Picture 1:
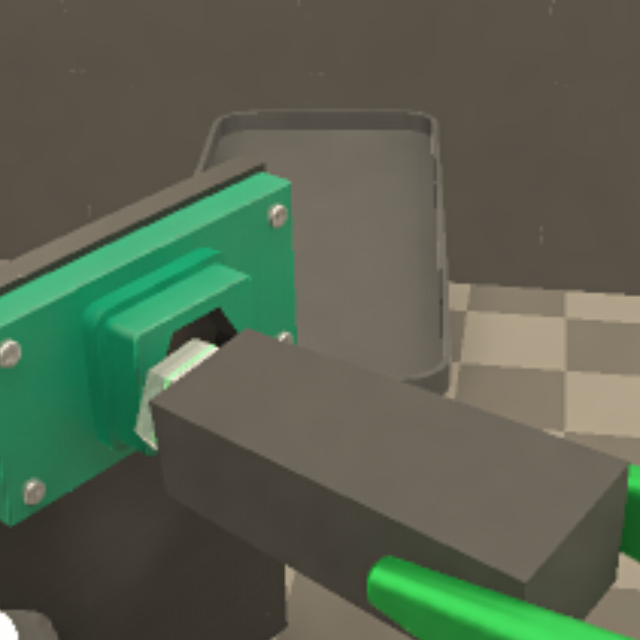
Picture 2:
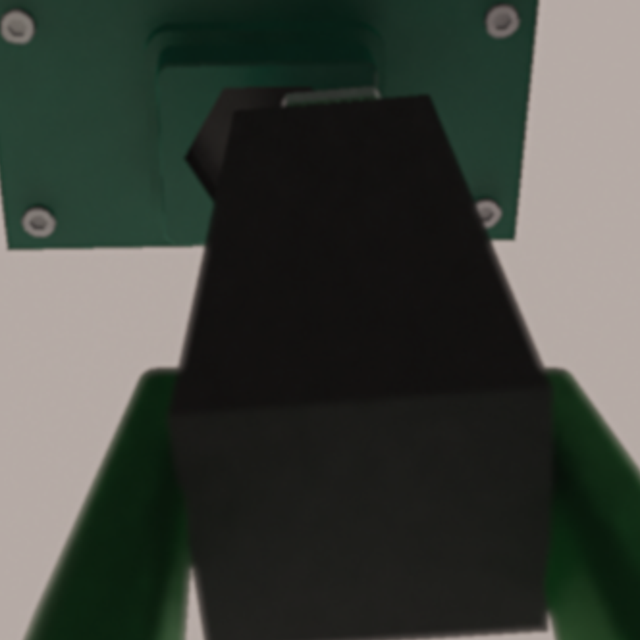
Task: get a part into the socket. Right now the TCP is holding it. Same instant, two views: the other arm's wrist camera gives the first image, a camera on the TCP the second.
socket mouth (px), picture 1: (200, 366)
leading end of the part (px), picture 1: (177, 398)
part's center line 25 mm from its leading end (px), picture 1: (285, 447)
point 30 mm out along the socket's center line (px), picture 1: (324, 425)
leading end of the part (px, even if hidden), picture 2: (335, 158)
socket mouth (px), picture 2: (267, 156)
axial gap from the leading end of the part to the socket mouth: 3 mm
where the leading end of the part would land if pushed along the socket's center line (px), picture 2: (333, 149)
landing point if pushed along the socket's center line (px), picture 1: (165, 391)
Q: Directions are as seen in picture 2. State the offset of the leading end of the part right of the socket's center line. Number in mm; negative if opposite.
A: 9
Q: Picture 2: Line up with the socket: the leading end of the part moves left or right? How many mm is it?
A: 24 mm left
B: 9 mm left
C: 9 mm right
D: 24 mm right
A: B
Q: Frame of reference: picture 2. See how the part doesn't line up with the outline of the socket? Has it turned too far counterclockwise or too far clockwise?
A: counterclockwise
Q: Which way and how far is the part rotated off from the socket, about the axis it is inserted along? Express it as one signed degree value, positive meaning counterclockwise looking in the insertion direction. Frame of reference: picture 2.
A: +5°
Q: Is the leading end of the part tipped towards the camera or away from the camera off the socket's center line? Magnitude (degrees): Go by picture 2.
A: 1° away
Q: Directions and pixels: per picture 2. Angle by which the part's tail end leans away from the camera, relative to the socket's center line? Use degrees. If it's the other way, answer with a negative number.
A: -1
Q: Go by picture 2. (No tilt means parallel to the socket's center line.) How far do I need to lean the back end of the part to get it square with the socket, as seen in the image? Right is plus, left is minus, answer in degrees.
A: 2°
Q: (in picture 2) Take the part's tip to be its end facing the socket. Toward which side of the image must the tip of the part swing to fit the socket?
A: Left
